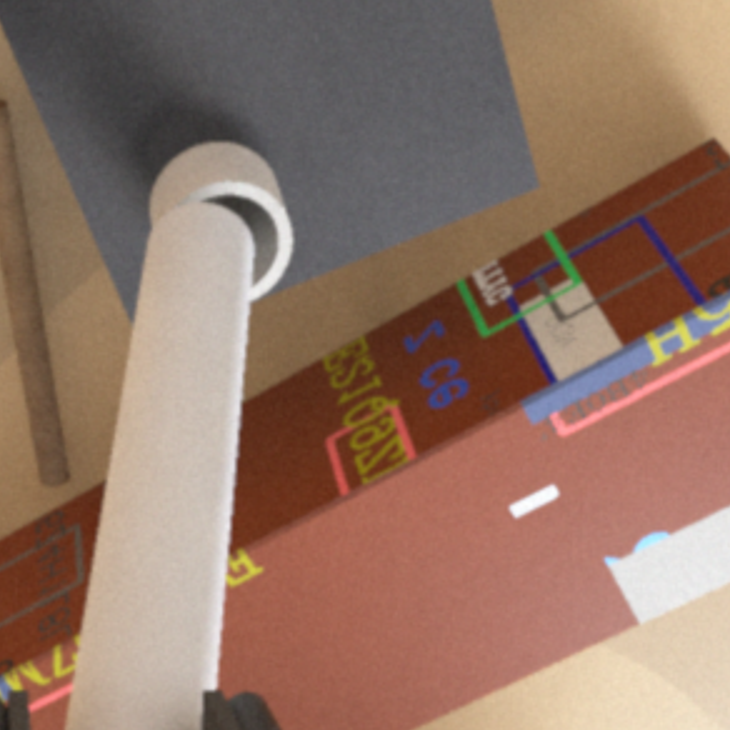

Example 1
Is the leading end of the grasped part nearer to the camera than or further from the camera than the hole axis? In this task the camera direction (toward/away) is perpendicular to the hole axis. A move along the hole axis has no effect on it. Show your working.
Tip at (200, 250), hole at (224, 246)
Gap along the axis ≈ 3.1 mm
Pushed straight in, it lands at (197, 238)
Its miss has a component of 15.0 px nearer to the camera
Scale that way ≈ 8.59 px/mm
Offset = 15.0 / 8.59 = 1.7 mm
Final answer: nearer

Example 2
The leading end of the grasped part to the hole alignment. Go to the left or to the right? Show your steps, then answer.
Tip at (200, 250), hole at (224, 246)
Gap along the axis ≈ 3.1 mm
Pushed straight in, it lands at (197, 238)
Its miss has a component of 24.4 px to the left
Scale that way ≈ 9.4 px/mm
Offset = 24.4 / 9.4 = 2.6 mm
Final answer: right

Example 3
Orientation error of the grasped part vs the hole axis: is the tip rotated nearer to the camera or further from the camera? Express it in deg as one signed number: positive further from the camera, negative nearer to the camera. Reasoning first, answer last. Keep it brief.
Tip at (200, 250)
50 mm back along its center line: (161, 553)
If it were straight, that would be at (256, 503)
The difference has a component of 32.1 px further from the camera
At about 9.79 px/mm, that's 32.1 / 9.79 = 3.3 mm
Its rear end leans asin(3.3 / 50) = 4° that way, so its tip points nearer to the camera
Final answer: -4

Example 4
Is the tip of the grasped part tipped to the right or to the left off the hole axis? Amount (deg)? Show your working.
Tip at (200, 250)
50 mm back along its center line: (161, 553)
If it were straight, that would be at (256, 503)
The difference has a component of 105.7 px to the left
At about 11.87 px/mm, that's 105.7 / 11.87 = 8.9 mm
Its rear end leans asin(8.9 / 50) = 10° that way, so its tip points to the right
Final answer: 10° right

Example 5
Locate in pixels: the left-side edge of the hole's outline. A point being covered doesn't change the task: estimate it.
(171, 261)
